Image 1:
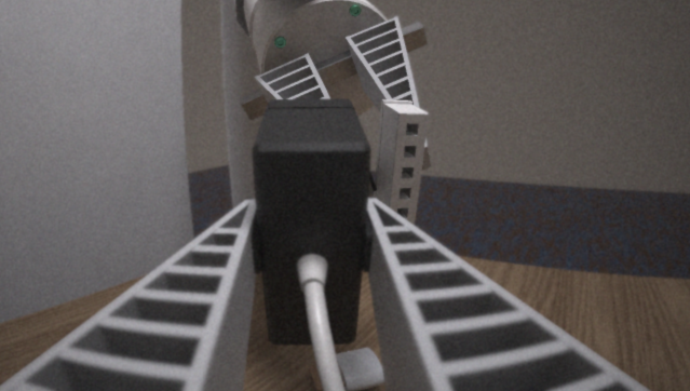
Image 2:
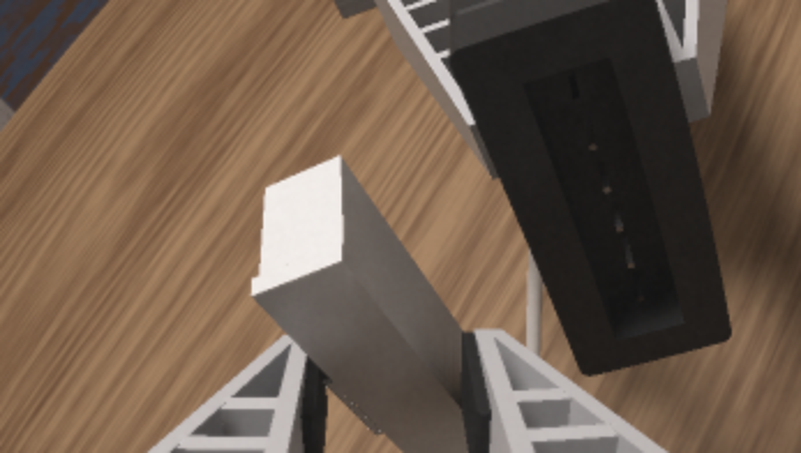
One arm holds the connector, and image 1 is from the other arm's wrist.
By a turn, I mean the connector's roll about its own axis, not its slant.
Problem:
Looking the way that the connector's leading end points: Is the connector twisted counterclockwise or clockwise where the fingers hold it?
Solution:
counterclockwise

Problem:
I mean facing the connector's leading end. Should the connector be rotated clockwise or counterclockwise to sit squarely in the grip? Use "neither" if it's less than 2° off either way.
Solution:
counterclockwise

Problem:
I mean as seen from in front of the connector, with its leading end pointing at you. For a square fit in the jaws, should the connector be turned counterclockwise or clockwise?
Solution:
counterclockwise

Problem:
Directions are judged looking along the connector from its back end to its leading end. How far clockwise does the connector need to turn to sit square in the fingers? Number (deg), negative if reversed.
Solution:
25
